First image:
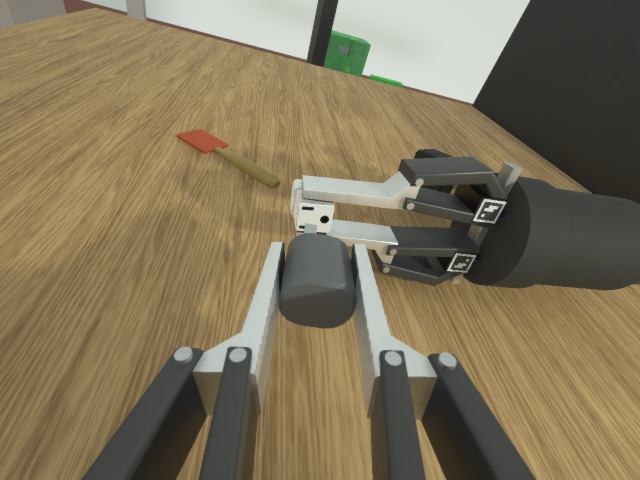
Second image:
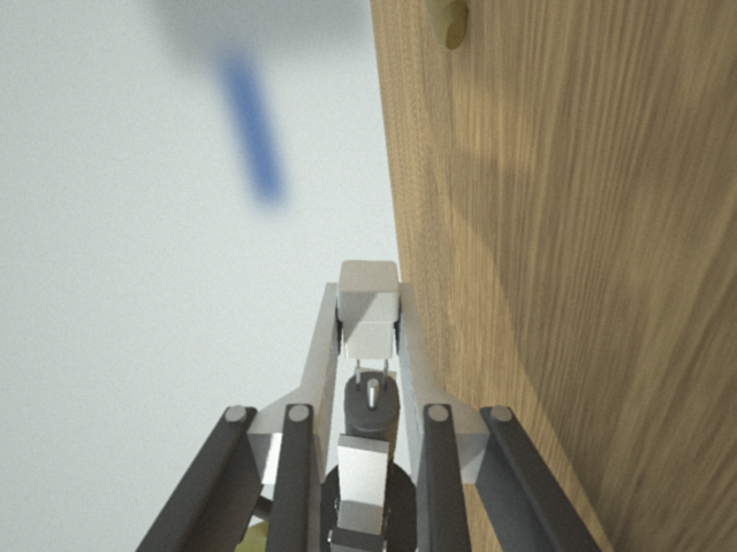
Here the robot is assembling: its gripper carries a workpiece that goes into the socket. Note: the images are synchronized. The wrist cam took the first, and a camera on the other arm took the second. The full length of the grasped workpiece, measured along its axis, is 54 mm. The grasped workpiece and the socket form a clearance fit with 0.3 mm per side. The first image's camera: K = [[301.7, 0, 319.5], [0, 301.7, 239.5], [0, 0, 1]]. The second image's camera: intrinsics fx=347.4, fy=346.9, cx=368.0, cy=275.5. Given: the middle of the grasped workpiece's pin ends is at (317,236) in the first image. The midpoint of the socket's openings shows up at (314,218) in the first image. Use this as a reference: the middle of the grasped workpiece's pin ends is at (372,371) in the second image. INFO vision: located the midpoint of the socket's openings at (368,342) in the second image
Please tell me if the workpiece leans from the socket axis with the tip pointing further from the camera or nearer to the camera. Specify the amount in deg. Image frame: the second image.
8 degrees nearer
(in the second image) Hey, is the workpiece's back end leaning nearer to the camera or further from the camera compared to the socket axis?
further
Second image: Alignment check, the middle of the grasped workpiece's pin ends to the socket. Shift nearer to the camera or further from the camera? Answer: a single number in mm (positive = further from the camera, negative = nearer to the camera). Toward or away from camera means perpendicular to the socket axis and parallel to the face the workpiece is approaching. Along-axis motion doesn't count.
-0.1
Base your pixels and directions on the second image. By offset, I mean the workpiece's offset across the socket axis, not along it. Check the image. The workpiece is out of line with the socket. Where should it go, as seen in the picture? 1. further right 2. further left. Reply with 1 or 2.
2
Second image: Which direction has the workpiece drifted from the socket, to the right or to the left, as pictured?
It has drifted to the right.
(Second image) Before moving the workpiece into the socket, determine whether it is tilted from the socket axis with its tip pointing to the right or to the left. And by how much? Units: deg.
1 degree right
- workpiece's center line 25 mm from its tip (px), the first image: (317,263)
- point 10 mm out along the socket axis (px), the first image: (316,227)
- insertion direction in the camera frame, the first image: [-0.13, -0.56, 0.82]
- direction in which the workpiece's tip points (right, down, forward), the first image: [-0.01, -0.53, 0.85]
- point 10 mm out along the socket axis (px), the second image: (368,360)
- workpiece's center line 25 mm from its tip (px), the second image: (371,405)
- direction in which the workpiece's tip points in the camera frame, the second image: [0.02, -0.80, -0.59]
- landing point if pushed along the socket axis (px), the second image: (373,342)
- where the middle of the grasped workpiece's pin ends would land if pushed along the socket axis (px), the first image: (314,221)
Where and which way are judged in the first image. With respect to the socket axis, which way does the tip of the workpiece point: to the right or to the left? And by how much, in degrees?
7 degrees right
